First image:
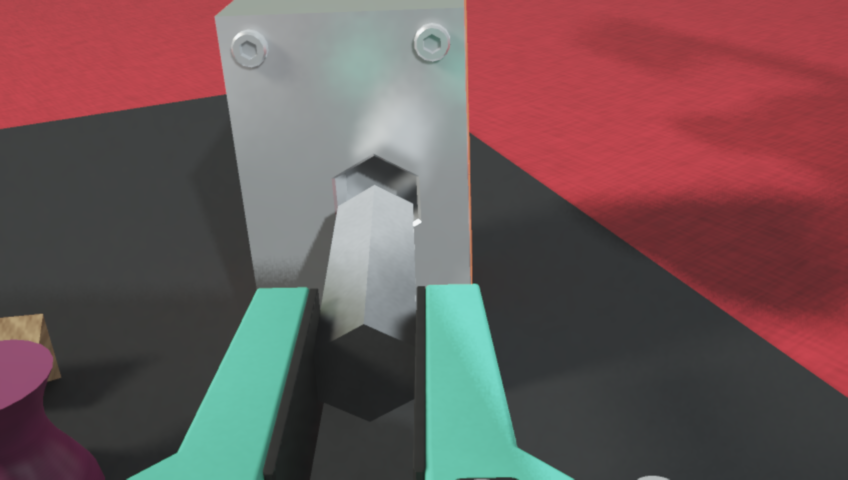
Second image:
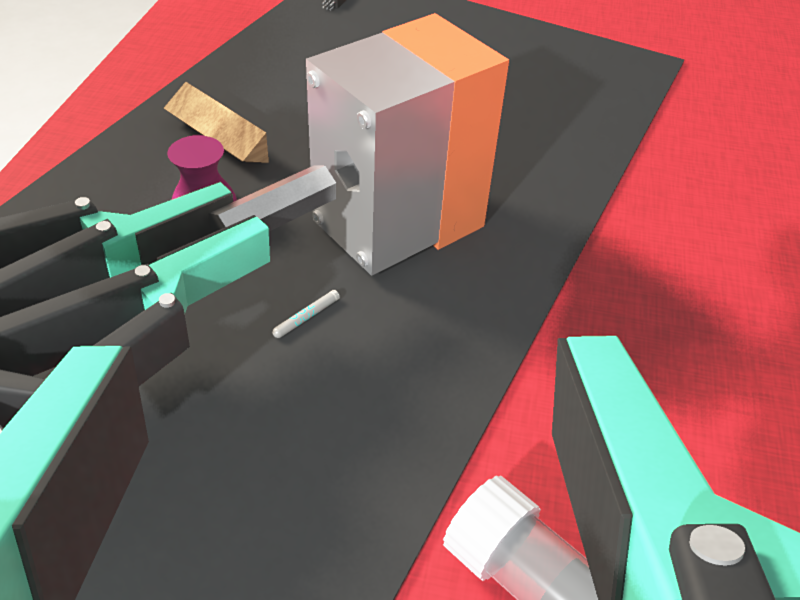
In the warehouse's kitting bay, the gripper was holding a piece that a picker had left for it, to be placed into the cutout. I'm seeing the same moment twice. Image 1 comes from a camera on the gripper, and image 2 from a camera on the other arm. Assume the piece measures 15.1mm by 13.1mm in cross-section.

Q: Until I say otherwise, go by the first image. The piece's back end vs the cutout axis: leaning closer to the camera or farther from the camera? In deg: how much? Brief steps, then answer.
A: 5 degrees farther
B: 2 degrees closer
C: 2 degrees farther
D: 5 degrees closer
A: Tip at [376, 224]
30 mm back along its center line: [371, 310]
If it were straight, that would be at [357, 315]
The difference has a component of 6.6 px closer to the camera
At about 5.82 px/mm, that's 6.6 / 5.82 = 1.1 mm
Its back end leans asin(1.1 / 30) = 2° that way, so its tip points farther from the camera
So: B
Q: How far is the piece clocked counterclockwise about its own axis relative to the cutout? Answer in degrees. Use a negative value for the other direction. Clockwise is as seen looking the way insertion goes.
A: -1
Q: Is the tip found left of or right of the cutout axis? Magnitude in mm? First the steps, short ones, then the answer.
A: Tip at [376, 224], cutout at [376, 200]
Gap along the axis ≈ 10.5 mm
Pushed straight in, it lands at [381, 200]
Its miss has a component of 4.7 px right
Scale that way ≈ 5.33 px/mm
Offset = 4.7 / 5.33 = 0.9 mm
So: Right, 0.9 mm
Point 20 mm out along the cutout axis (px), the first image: [365, 249]
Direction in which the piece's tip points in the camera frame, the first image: [-0.02, -0.43, 0.90]
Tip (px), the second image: [325, 182]
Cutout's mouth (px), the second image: [346, 171]
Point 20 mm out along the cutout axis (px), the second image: [302, 190]
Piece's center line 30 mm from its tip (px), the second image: [258, 213]
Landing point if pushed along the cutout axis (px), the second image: [348, 172]
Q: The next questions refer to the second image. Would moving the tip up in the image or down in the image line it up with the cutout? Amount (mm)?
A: Up, 0.6 mm
